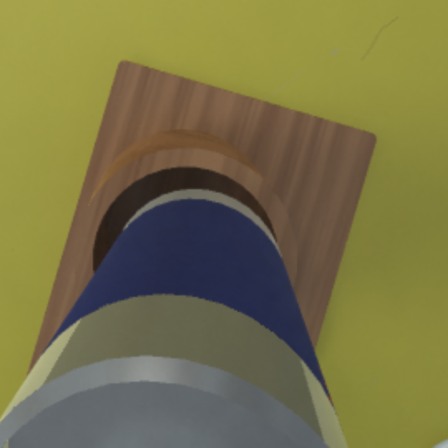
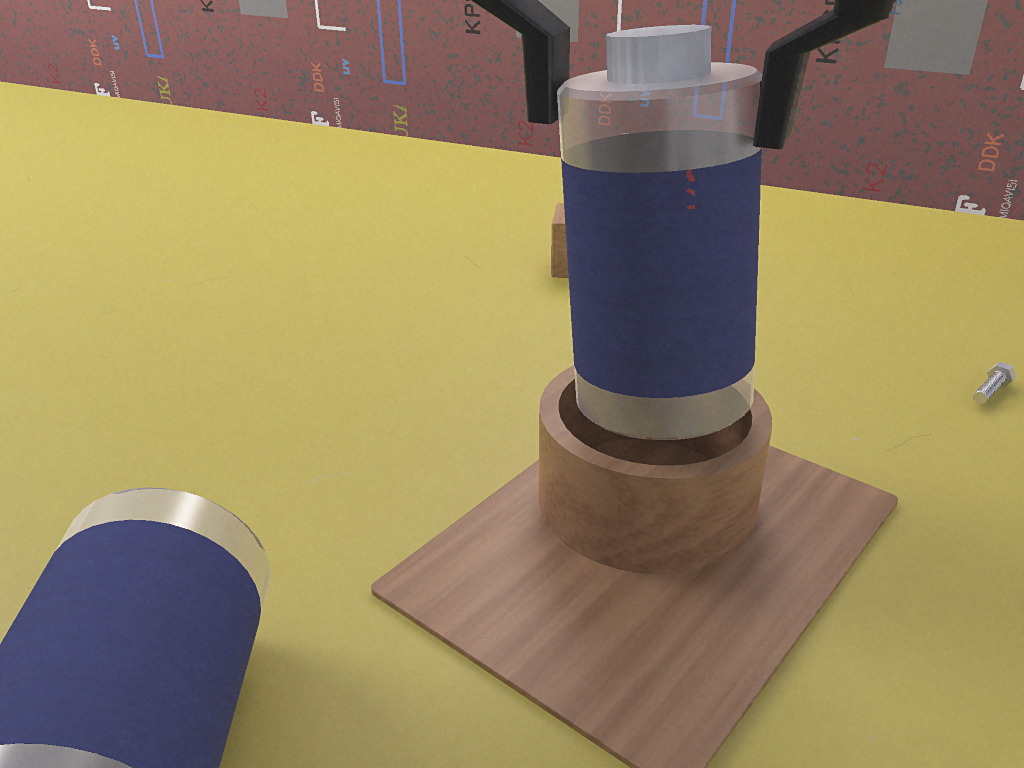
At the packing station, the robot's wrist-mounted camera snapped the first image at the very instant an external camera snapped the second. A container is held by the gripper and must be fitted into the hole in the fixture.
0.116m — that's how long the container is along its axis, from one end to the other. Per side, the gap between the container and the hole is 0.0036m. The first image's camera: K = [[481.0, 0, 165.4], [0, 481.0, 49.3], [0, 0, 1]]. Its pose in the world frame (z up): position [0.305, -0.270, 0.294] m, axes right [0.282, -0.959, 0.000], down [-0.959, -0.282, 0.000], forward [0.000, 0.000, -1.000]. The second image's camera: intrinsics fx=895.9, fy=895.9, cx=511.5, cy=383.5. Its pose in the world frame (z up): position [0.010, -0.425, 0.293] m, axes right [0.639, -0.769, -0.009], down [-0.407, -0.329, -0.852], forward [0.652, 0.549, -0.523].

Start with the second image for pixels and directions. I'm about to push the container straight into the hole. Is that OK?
No. Swing the container's tail end 5 degrees right and 5 degrees toward the camera, pivoting on its leading end. Move the container 2.9 mm left and 3.3 mm away from the camera. Then guide it straight in.
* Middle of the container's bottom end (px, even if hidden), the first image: [196, 274]
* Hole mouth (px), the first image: [185, 259]
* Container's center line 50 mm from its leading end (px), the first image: [186, 359]
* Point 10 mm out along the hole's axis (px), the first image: [186, 273]
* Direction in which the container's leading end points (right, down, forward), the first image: [0.11, 0.06, 0.99]
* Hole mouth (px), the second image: [654, 408]
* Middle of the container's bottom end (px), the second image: [663, 400]
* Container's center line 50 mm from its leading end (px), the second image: [661, 256]
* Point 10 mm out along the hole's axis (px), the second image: [656, 383]
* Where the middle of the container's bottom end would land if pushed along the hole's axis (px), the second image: [662, 414]
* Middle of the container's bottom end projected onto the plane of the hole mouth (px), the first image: [195, 267]
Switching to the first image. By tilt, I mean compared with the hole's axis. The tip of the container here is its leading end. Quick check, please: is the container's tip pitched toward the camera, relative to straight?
No
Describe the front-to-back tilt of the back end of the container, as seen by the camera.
Leaning toward the camera
